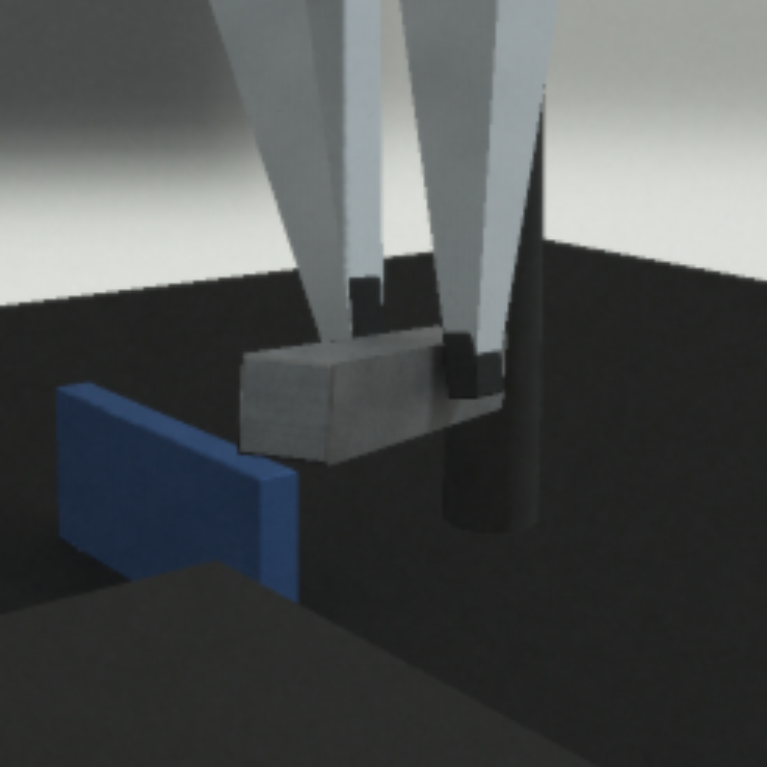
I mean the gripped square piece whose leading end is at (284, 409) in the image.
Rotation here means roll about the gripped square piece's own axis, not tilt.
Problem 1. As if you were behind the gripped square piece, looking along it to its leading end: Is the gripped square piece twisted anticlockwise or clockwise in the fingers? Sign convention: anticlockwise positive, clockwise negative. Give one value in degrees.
9

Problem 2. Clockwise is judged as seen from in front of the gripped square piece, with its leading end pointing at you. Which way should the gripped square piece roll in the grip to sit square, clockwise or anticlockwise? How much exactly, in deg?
Anticlockwise, 9 deg

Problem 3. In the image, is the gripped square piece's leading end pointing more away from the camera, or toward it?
Toward
